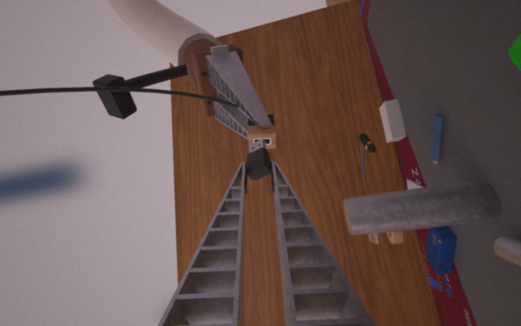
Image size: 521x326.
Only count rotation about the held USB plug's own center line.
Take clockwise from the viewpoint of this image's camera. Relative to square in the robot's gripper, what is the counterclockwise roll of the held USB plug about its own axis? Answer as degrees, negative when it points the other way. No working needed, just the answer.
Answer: +30
